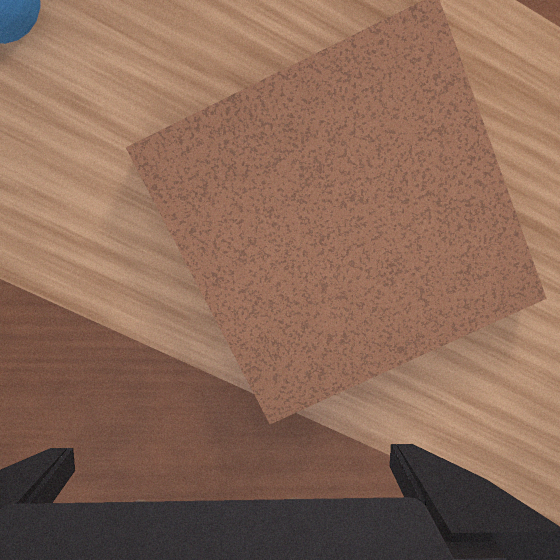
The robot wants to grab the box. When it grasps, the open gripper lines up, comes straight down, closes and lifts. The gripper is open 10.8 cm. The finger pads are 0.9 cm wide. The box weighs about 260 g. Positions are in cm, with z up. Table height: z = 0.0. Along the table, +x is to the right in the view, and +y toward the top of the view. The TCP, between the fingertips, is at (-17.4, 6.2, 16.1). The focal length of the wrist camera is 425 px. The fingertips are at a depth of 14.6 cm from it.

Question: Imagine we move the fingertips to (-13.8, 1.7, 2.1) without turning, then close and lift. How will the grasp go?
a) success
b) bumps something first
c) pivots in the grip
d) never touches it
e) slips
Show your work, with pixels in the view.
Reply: Open fingertips: (222, 396) and (378, 394)
Their height above the table: 2.1 cm
Way in: clear.
The fingers overlap it by 0.4 cm from their tips.
They meet a corner or a slope.
That's too steep for friction to hold.
Answer: e

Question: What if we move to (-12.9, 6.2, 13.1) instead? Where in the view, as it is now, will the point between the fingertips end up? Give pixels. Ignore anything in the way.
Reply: (345, 411)

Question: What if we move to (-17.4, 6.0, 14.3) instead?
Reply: (237, 435)
